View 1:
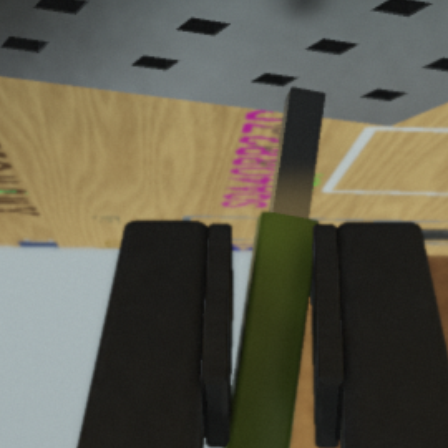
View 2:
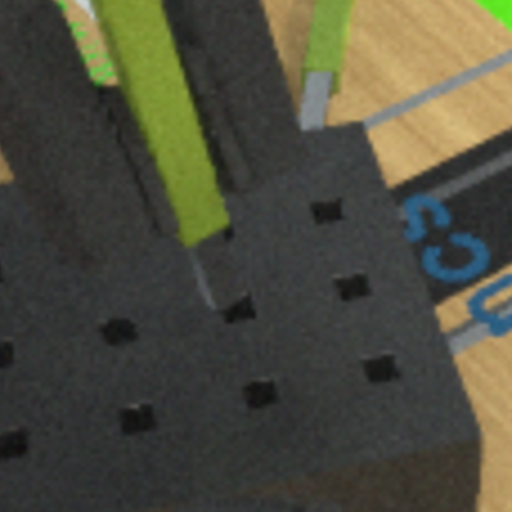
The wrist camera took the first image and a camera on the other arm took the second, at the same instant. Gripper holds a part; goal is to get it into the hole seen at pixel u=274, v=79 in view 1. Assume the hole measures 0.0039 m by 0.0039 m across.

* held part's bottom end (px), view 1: (305, 94)
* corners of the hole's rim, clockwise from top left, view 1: (251, 81), (266, 73), (297, 77), (282, 86)
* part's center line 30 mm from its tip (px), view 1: (263, 393)
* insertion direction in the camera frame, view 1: [0.01, -0.95, 0.32]
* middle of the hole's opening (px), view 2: (261, 392)
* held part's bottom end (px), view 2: (223, 297)
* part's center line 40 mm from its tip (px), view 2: (140, 49)
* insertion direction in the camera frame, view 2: [-0.03, 0.70, 0.71]
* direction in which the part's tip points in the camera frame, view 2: [0.12, 0.67, 0.74]
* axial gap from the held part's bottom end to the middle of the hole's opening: 0.0048 m
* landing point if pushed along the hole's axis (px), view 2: (225, 324)
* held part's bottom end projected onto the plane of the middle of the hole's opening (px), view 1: (305, 50)
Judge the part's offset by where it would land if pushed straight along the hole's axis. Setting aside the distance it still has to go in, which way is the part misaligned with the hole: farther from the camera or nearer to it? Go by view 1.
Nearer
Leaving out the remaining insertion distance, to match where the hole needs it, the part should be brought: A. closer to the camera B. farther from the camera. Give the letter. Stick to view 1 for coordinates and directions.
B
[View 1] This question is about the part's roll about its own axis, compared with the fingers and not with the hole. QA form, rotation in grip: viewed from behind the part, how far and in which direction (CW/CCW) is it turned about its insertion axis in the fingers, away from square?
8° CW
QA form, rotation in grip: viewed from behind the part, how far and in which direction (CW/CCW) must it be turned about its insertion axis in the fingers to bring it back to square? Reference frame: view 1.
8° CCW
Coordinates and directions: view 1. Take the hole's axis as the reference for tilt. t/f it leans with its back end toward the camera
true
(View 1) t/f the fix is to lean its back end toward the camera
false
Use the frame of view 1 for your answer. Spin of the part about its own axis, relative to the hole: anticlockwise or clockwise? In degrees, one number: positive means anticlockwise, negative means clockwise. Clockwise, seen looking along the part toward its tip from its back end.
18
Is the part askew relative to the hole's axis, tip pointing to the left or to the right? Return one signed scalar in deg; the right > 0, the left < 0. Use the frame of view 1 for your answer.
8
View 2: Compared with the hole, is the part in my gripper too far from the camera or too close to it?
It's too far from the camera.
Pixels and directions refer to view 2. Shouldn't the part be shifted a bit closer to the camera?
Yes
